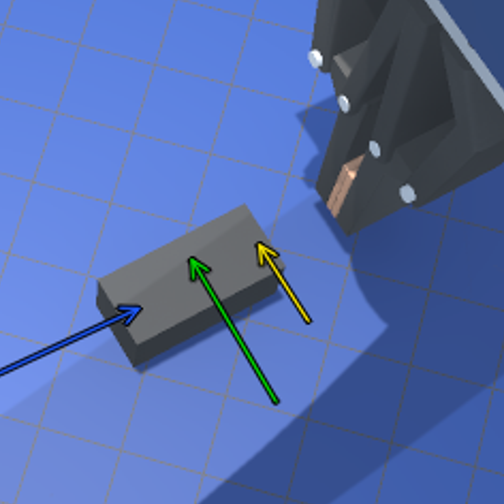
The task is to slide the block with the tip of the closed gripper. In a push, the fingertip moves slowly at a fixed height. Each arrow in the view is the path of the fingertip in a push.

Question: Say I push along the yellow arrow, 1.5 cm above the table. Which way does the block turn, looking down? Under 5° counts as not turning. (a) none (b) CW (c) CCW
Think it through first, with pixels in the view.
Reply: The push goes from (308, 321) to (259, 245).
In the view, it goes mostly up.
The center of mass is at (188, 286). Projected to the push's height, it's at (190, 279).
The push's line passes right of the center of mass.
Pushing up, right of the center of mass, turns it counterclockwise.
Answer: c
